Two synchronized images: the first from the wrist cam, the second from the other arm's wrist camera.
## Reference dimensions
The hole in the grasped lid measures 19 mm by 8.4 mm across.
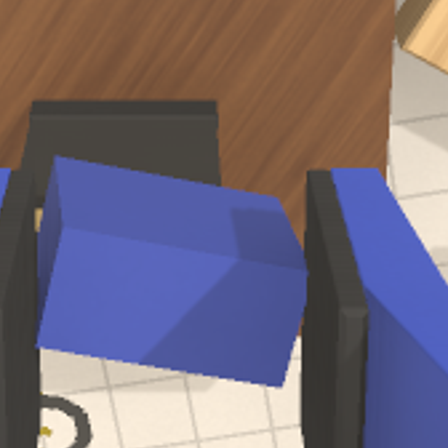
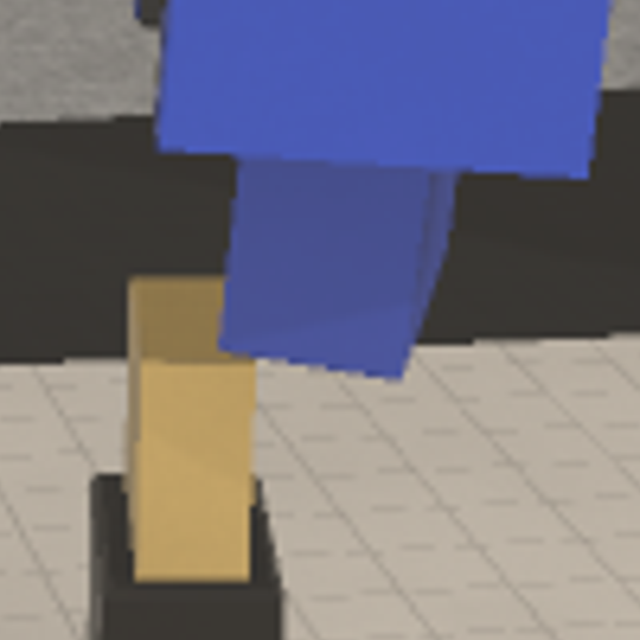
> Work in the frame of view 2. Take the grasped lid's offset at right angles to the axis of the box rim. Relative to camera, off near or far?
Near
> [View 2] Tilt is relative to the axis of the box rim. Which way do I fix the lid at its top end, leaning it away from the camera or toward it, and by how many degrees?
Away from the camera, 5°
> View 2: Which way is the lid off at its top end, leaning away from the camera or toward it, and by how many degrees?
Toward the camera, 5°
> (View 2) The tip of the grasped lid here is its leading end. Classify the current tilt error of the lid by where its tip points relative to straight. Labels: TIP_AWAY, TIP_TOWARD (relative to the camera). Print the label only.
TIP_AWAY
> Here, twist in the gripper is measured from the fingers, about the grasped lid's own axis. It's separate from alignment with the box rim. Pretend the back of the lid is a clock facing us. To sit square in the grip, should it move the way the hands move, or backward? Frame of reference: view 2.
It should move backward, 13°.
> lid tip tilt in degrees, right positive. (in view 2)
-4
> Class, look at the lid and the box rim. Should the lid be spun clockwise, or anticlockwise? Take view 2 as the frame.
anticlockwise
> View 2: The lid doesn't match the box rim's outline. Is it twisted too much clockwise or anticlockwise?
clockwise
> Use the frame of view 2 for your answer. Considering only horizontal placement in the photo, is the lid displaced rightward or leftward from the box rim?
It's displaced rightward.
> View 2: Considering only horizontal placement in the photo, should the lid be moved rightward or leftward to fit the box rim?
It should be moved leftward.
